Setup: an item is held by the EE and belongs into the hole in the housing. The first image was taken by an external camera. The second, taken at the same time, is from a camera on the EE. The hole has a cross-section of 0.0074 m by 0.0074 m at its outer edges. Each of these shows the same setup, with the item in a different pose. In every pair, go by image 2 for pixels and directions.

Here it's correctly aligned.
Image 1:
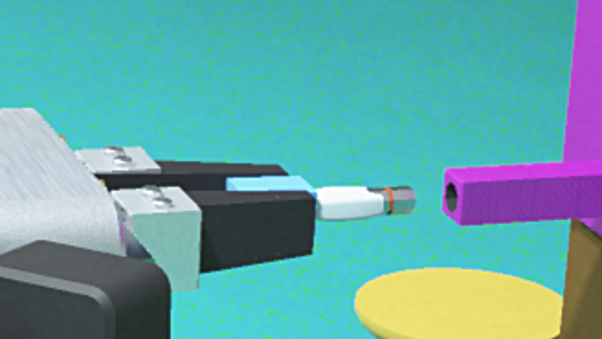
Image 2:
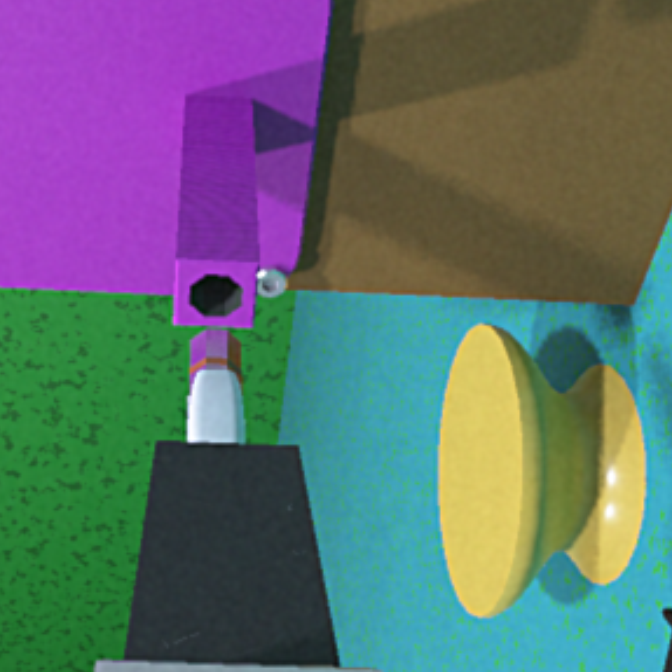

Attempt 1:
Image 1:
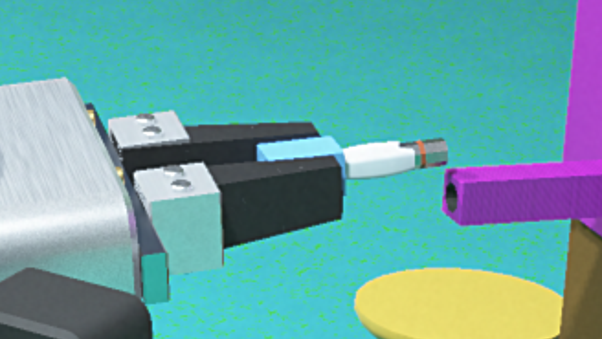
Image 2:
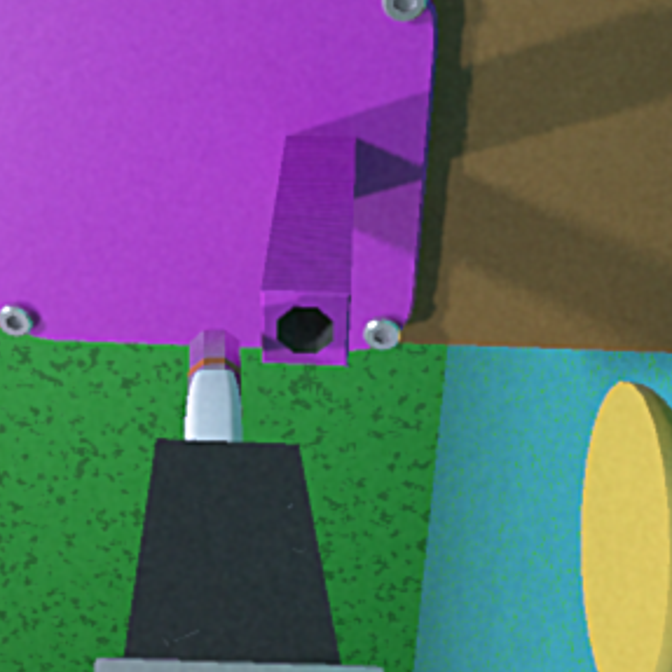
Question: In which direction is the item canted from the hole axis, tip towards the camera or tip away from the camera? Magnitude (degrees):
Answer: 4° towards

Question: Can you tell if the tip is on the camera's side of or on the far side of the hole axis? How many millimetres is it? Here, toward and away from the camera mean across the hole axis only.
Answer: 3.3 mm to the far side

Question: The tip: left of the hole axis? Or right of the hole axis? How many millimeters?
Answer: 11.1 mm left
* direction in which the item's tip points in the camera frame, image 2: [0.00, -0.65, 0.76]

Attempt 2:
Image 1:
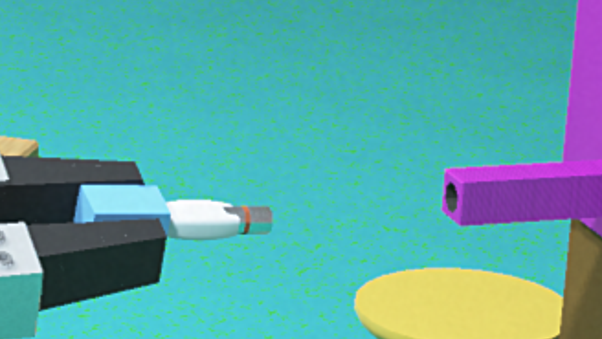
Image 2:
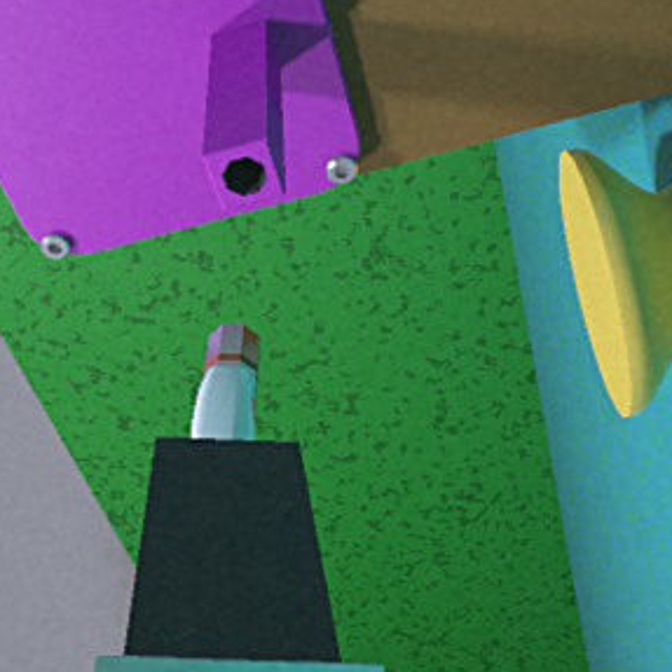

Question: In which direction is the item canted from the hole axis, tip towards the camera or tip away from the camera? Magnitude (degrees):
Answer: 1° towards

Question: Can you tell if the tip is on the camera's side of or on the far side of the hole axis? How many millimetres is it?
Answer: 5.7 mm to the camera's side

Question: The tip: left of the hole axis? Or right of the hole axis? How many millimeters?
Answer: 0.9 mm left
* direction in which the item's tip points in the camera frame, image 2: [0.09, -0.67, 0.74]

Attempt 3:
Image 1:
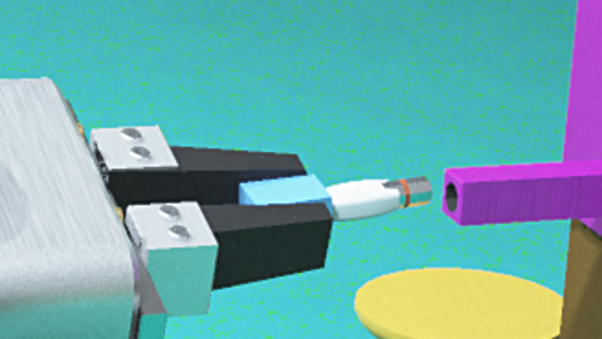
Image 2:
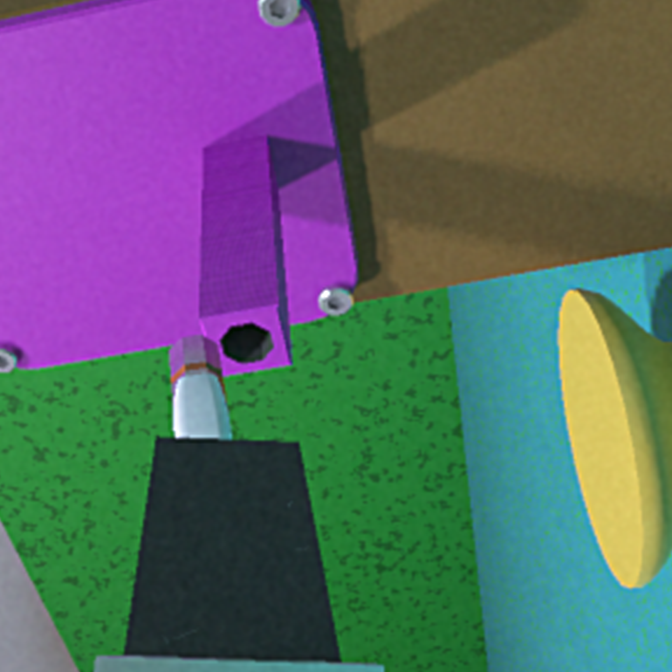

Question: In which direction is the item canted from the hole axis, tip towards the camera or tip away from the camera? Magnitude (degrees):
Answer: 1° away

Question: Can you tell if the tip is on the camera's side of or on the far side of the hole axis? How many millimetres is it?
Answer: 7.1 mm to the camera's side

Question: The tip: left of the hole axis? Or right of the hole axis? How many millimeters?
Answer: 7.1 mm left
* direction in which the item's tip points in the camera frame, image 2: [-0.09, -0.63, 0.77]
